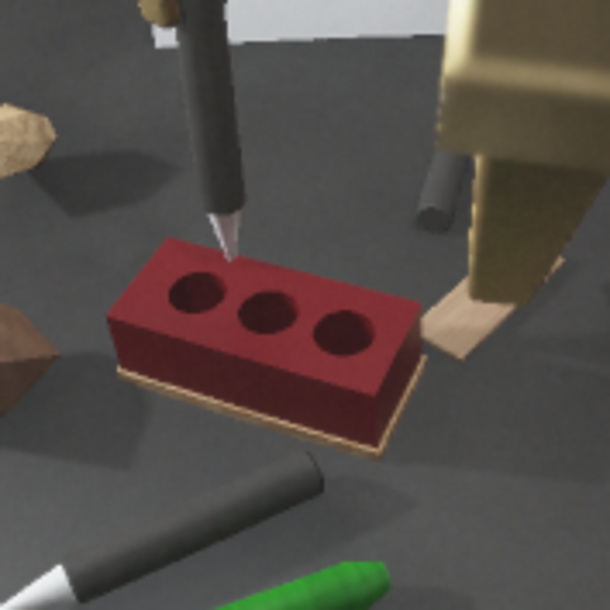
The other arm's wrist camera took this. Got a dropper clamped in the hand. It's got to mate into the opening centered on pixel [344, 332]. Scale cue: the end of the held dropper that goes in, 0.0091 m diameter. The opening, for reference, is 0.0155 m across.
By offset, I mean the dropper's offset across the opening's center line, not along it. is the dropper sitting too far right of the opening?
no
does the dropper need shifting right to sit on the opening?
yes
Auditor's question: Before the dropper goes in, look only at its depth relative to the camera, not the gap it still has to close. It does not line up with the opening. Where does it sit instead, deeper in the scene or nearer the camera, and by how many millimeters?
Deeper in the scene, 30.3 mm
